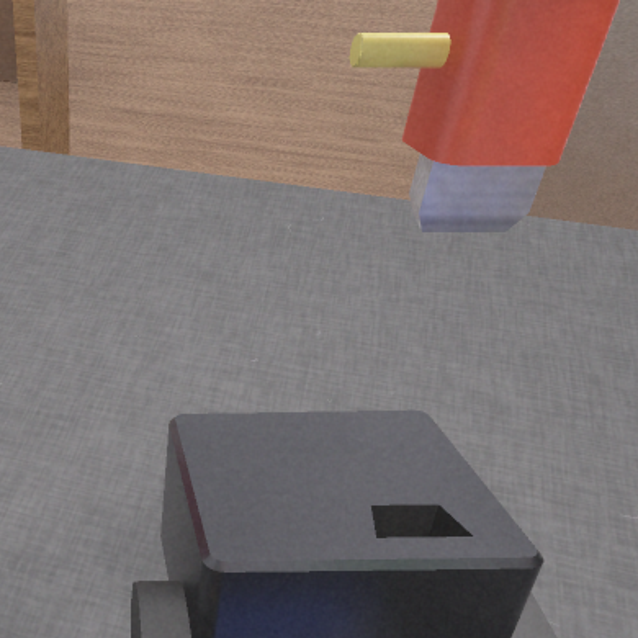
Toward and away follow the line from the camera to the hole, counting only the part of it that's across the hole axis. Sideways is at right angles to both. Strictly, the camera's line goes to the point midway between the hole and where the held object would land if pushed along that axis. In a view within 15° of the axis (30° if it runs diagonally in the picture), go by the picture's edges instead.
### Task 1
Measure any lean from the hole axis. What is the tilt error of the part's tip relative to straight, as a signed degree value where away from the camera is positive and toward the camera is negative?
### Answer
+2°

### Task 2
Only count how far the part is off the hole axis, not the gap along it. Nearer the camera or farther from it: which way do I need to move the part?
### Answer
Nearer the camera.

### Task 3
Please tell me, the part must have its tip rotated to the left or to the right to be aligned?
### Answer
To the right.

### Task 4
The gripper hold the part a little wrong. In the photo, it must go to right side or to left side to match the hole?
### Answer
Right side

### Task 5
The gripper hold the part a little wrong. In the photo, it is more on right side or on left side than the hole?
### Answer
Left side

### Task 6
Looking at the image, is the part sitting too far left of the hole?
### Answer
Yes
